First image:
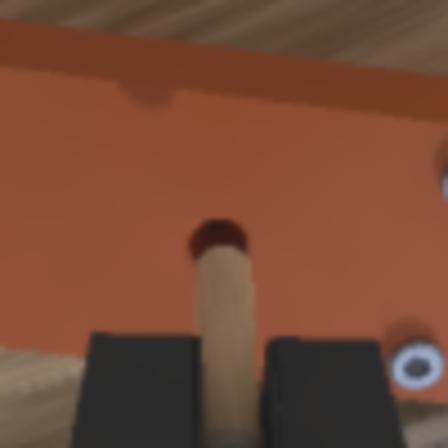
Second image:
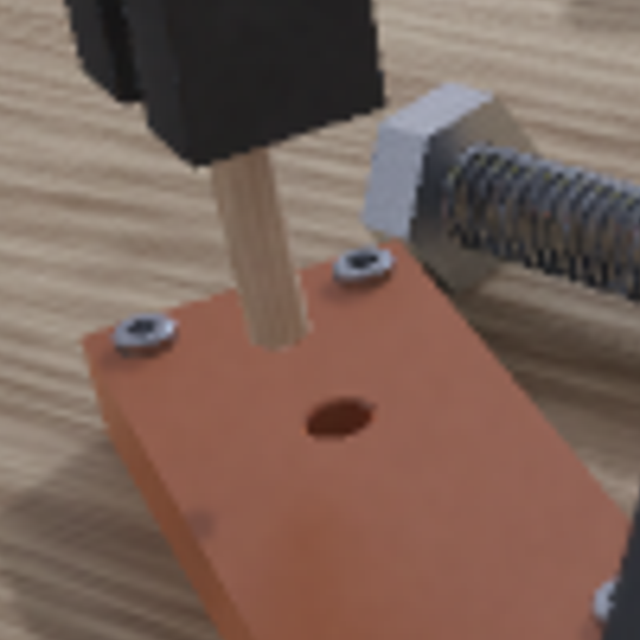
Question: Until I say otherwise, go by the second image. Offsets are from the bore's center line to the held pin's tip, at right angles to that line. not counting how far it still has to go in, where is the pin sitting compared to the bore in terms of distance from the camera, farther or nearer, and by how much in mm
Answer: nearer, 1.0 mm
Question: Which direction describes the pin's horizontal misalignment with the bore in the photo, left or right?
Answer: Left
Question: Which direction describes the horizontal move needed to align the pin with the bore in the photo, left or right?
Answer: Right
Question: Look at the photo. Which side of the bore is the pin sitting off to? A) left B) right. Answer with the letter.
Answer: A
